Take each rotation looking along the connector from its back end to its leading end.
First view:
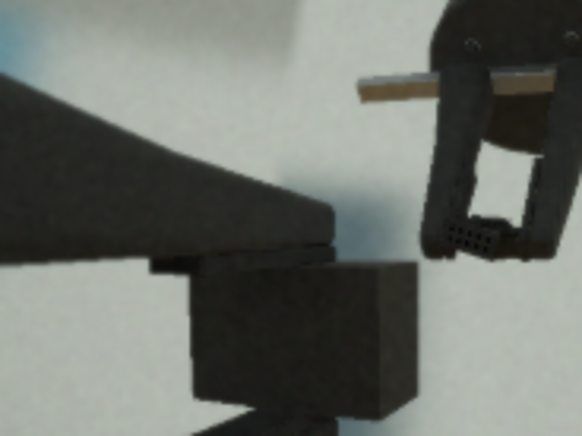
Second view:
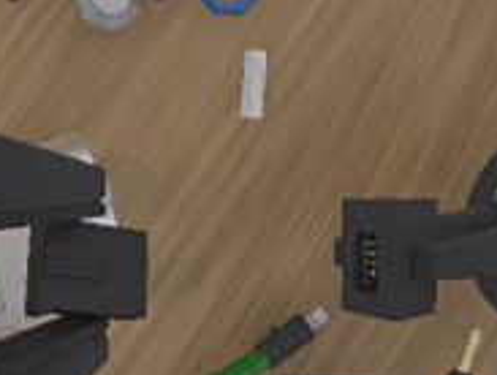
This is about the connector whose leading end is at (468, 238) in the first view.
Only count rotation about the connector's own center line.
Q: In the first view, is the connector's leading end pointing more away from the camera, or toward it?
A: Toward

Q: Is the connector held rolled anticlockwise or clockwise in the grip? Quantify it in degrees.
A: Anticlockwise, 16 deg
